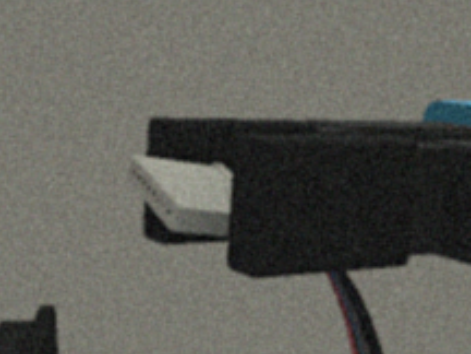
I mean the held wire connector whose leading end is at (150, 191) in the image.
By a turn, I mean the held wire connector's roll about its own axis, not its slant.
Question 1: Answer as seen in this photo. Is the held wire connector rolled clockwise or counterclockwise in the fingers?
Clockwise

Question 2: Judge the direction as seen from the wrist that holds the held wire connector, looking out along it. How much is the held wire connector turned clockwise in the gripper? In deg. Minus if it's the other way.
-19
